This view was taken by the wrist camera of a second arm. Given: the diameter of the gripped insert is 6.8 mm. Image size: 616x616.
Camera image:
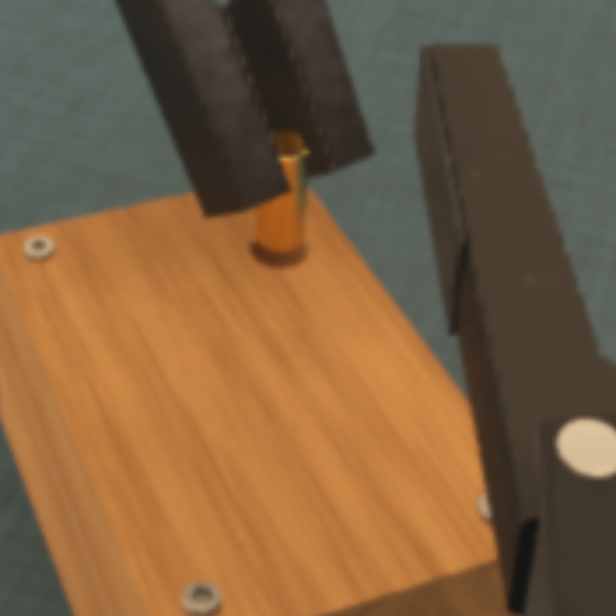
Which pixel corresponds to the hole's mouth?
(279, 248)

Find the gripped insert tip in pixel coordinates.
(280, 234)

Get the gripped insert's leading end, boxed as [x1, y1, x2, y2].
[254, 217, 305, 251]

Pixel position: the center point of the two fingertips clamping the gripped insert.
(290, 186)

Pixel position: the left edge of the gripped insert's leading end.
(254, 232)

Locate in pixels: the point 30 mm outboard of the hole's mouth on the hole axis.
(287, 57)

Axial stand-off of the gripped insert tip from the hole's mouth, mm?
2.4 mm

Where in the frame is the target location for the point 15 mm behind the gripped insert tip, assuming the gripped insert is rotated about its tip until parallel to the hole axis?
(283, 140)

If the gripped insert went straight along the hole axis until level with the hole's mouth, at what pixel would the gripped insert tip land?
(279, 248)

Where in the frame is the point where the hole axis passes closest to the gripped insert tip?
(280, 234)
